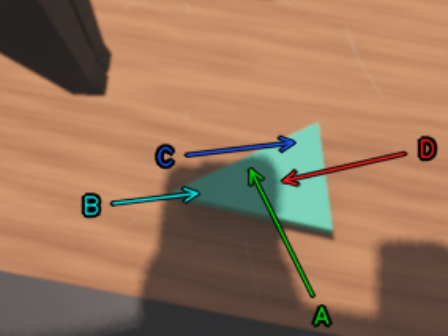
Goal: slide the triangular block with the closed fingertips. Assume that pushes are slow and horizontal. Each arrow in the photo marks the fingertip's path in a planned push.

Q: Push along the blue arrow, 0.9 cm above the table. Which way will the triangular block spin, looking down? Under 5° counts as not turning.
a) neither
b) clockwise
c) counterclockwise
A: b
